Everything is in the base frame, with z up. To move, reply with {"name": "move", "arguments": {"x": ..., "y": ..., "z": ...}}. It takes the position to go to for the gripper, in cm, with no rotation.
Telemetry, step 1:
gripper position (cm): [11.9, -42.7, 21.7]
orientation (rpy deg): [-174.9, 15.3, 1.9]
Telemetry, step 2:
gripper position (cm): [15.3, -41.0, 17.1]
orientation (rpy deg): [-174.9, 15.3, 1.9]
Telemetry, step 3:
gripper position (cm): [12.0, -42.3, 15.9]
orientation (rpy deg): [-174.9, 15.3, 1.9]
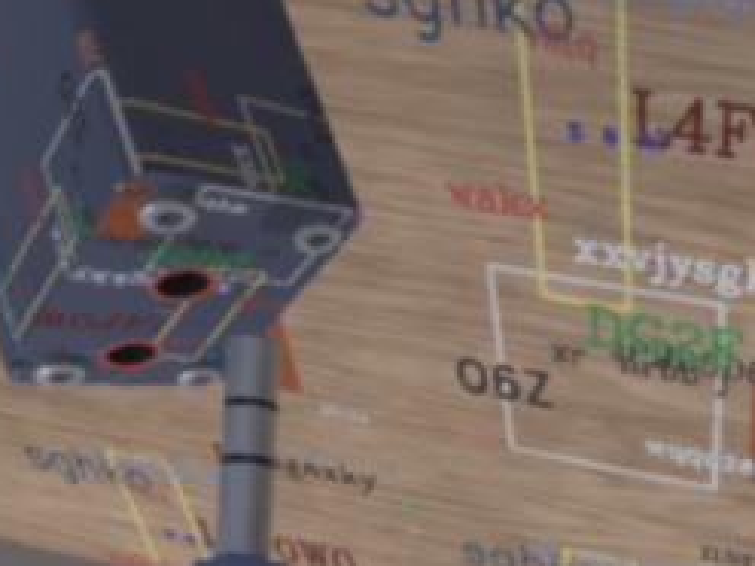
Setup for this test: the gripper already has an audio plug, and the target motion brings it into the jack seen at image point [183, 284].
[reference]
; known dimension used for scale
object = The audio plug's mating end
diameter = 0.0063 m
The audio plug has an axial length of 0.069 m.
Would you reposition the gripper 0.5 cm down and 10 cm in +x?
{"name": "move", "arguments": {"x": 22.0, "y": -42.3, "z": 15.4}}

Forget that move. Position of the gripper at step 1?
[11.9, -42.7, 21.7]

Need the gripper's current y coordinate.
-42.3
